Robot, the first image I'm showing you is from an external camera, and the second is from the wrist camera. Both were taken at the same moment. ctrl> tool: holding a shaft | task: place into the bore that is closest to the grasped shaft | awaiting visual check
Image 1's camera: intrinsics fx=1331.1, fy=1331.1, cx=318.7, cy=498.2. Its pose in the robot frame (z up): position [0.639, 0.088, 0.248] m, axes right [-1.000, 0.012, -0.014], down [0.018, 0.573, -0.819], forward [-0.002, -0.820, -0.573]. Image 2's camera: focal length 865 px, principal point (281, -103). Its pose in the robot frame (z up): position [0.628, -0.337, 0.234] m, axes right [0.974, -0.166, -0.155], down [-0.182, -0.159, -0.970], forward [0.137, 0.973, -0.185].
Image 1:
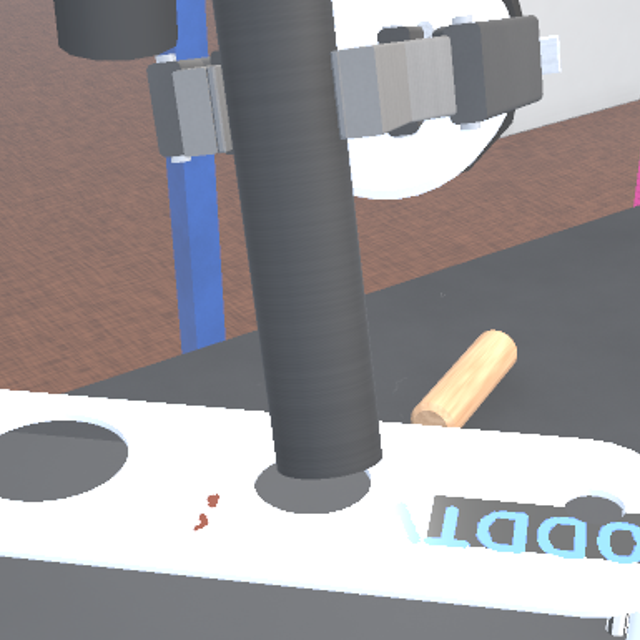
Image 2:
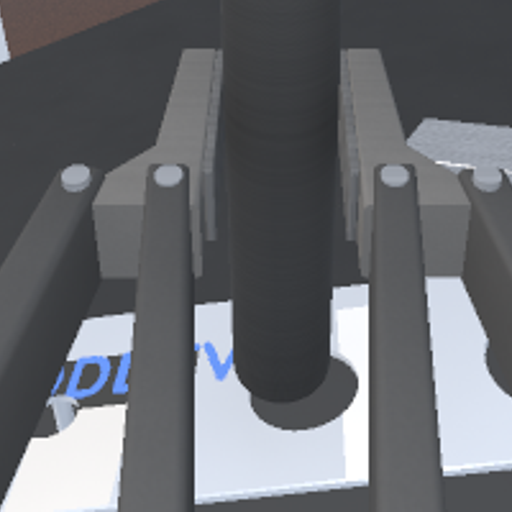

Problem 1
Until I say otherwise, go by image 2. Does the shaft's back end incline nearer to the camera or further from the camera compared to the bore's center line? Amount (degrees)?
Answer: Nearer, 16 degrees

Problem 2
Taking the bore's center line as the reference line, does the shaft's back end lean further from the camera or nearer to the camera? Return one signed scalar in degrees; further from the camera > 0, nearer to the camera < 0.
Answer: -16

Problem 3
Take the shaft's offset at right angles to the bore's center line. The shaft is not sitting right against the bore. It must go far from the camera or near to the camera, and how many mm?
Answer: Near to the camera, by 2.8 mm.

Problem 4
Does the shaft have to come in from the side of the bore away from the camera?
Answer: Yes

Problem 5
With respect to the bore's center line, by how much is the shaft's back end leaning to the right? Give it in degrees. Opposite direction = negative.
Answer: 7

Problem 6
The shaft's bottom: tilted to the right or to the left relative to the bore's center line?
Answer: Left
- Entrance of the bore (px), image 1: (312, 480)
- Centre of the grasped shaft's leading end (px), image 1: (329, 461)
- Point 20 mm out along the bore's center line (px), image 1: (311, 402)
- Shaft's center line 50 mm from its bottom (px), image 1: (300, 230)
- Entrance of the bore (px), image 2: (303, 386)
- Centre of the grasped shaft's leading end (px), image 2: (281, 356)
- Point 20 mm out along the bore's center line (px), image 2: (290, 312)
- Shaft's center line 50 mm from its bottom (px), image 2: (281, 199)
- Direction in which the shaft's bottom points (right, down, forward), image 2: [0.00, 0.90, 0.43]
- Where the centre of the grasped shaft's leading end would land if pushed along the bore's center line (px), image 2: (285, 381)
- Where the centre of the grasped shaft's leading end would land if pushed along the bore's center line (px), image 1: (329, 487)

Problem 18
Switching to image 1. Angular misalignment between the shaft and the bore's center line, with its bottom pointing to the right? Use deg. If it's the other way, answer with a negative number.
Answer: 6

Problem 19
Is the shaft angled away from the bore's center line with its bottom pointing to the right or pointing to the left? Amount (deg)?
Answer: Right, 6 degrees

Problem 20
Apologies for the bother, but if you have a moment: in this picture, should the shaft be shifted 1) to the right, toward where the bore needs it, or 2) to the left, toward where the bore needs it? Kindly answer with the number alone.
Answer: 2
